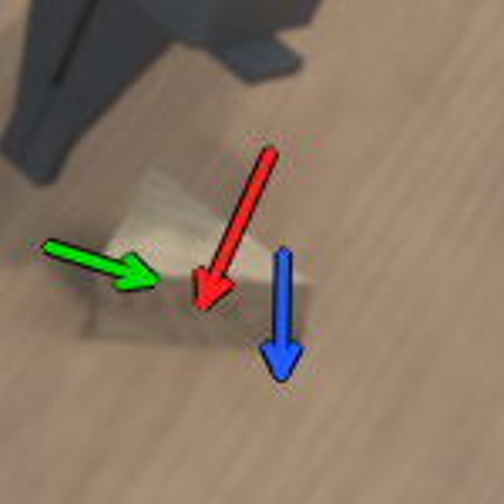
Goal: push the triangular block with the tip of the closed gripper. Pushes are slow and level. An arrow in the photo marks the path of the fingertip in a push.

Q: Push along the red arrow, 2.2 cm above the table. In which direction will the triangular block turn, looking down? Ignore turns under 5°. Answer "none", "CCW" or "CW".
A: CW

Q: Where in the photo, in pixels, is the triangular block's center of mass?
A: [183, 274]

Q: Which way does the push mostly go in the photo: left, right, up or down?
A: down

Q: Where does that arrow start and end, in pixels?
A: From [269, 153] to [203, 302]
